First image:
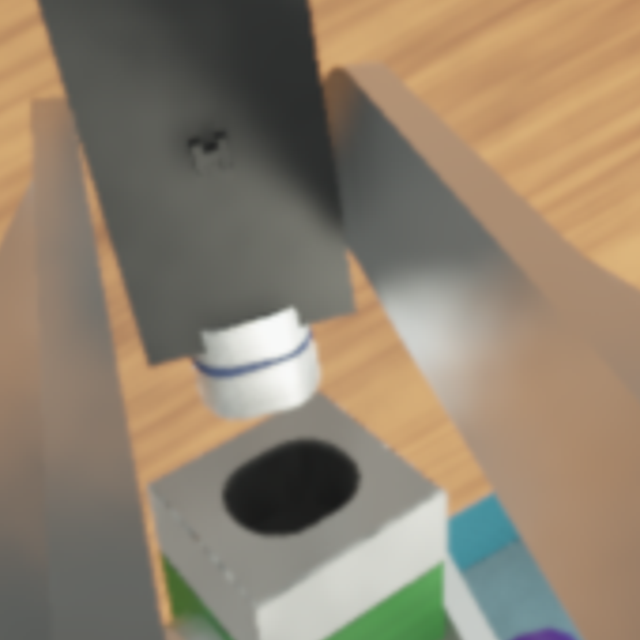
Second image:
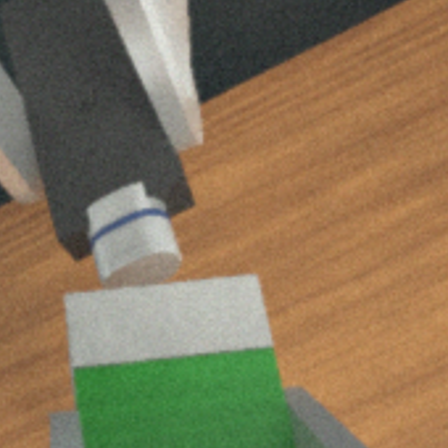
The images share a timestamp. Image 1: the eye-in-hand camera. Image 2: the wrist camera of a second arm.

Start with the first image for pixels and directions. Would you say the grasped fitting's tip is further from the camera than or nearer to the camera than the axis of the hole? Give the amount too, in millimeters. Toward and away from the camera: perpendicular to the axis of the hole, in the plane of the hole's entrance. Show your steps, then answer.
The first image: leading end at (260,386), hole at (291,485)
The second image: leading end at (141,274), hole at (154,325)
Let g be the gap along the axis, d the offset away from the first image's camera, and s the offset to the right in the first image
s ≈ -2.5 mm
In the first image it looks 11.1 mm out along the axis: 0.69 g + 0.72 d + 0.01 s = 11.1
In the second image it looks 8.3 mm out along the axis: 0.87 g - 0.46 d + 0.21 s = 8.3
Solving: g = 12.2 mm, d = 3.8 mm
So: 3.8 mm further
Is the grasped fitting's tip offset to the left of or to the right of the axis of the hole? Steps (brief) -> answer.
Leading end at (260,386), hole at (291,485)
Gap along the axis ≈ 12.2 mm
Pushed straight in, it lands at (268,463)
Its miss has a component of 20.8 px to the left
Scale that way ≈ 8.46 px/mm
Offset = 20.8 / 8.46 = 2.5 mm
So: Left
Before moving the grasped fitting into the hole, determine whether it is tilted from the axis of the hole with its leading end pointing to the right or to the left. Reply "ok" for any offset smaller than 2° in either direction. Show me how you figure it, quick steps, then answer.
Leading end at (260,386)
30 mm back along its center line: (211,172)
If it were straight, that would be at (236,159)
The difference has a component of 26.2 px to the left
At about 10.01 px/mm, that's 26.2 / 10.01 = 2.6 mm
Its tail end leans asin(2.6 / 30) = 5° that way, so its leading end points to the right
So: Right
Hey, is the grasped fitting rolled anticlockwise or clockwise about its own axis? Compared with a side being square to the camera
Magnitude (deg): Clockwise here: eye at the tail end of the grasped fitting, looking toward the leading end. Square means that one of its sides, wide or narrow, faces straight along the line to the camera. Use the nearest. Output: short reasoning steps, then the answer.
Across its leading end, its midline runs from (205,400) to (314,371)
Square to the camera, that would run from (205,397) to (315,374)
So it's rolled about 4° anticlockwise
So: 4° anticlockwise
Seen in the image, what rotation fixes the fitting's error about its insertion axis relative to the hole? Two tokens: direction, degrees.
anticlockwise 24
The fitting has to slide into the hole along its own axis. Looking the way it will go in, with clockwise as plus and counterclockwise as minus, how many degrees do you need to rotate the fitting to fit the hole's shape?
-24°
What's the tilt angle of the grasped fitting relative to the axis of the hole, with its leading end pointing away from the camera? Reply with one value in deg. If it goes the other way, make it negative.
4
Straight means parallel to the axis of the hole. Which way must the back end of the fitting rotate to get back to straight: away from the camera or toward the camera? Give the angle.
Away from the camera, 4°
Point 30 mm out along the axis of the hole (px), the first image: (272,277)
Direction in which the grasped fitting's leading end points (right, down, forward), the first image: [0.24, 0.81, 0.53]
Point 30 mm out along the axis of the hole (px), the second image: (128,169)
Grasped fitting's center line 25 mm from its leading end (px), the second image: (107,157)
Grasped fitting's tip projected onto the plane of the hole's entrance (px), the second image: (152,339)
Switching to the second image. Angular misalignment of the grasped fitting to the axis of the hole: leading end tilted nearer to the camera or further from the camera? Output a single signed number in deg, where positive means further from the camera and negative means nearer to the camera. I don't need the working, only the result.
1
